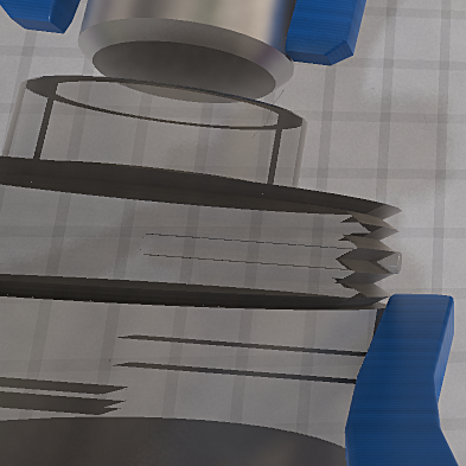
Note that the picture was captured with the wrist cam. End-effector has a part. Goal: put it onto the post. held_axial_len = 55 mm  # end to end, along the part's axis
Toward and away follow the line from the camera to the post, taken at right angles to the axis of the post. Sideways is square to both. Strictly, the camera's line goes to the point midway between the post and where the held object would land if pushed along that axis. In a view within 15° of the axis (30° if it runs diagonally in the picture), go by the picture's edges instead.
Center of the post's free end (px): (187, 74)
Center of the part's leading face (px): (172, 106)
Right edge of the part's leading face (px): (306, 124)
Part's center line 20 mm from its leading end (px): (138, 275)
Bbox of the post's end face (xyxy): [92, 41, 275, 103]
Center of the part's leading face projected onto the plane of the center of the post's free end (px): (180, 67)

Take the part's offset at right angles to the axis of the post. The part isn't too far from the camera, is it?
No, it isn't.

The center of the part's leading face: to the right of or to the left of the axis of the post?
Left

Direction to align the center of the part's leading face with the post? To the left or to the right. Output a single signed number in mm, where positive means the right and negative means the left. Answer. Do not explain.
0.9

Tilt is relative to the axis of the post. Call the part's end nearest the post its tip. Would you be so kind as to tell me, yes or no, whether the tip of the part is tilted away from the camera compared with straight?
No

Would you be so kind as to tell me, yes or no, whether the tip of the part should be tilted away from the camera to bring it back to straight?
Yes
